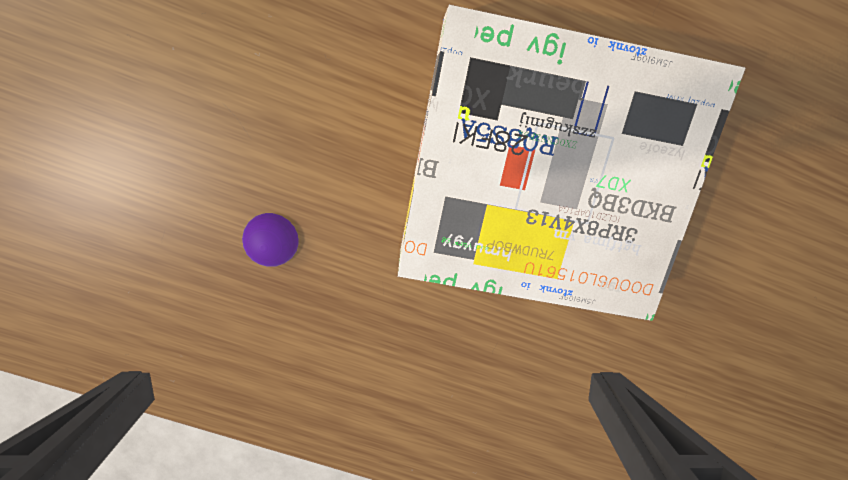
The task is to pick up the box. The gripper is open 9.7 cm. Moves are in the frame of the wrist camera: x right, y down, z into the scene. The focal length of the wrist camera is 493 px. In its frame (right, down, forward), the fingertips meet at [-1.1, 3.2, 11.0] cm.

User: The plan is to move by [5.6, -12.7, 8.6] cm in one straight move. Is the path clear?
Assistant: Yes
